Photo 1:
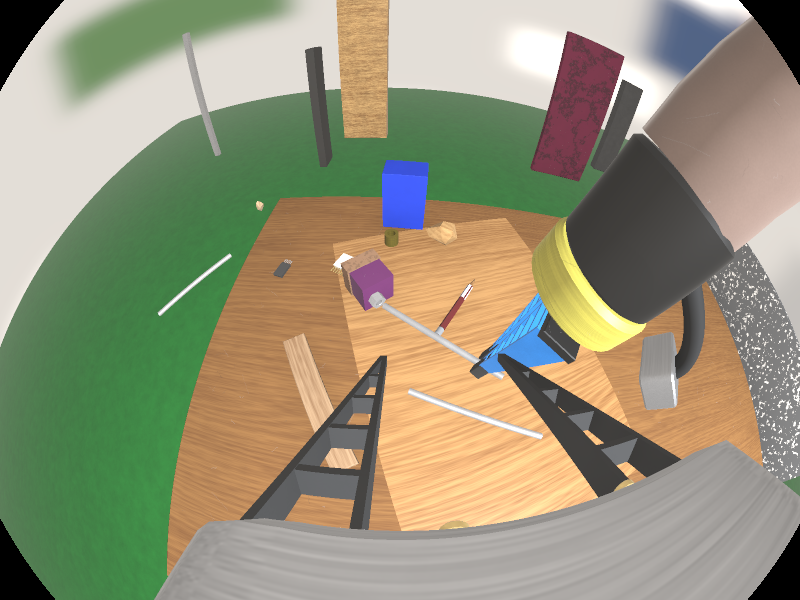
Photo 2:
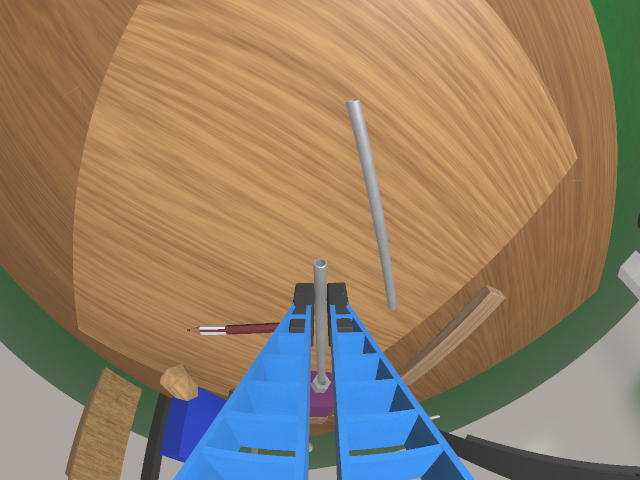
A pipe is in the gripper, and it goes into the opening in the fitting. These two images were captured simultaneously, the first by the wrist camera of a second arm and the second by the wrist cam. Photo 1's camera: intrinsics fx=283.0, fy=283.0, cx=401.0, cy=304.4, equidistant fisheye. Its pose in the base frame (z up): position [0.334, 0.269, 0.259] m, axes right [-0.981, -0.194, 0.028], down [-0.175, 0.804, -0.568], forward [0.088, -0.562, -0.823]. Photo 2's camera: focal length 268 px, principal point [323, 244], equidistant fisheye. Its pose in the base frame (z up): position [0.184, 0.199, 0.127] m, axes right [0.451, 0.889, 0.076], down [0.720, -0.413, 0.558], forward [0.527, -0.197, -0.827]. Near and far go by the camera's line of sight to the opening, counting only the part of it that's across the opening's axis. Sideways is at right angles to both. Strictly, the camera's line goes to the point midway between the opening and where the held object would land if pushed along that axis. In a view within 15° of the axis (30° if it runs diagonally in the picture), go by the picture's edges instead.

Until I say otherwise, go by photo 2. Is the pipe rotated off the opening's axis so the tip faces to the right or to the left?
Right
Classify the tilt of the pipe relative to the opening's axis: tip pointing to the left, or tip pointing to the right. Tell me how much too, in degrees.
Right, 12°
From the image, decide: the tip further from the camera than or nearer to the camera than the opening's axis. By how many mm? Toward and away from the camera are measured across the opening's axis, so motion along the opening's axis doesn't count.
Nearer, 1 mm
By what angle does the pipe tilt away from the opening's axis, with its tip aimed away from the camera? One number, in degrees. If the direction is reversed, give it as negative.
14
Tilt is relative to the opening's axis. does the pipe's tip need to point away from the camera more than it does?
no
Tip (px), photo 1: [384, 305]
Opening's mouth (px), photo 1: [379, 302]
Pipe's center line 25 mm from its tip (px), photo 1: [403, 317]
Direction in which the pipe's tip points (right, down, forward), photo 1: [-0.79, -0.46, 0.40]
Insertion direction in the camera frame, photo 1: [-0.57, -0.68, 0.45]
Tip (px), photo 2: [321, 378]
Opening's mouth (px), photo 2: [322, 381]
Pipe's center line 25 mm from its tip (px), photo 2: [321, 367]
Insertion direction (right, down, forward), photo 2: [-0.29, 0.81, 0.52]
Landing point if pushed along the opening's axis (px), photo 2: [319, 381]
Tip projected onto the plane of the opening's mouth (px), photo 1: [381, 301]
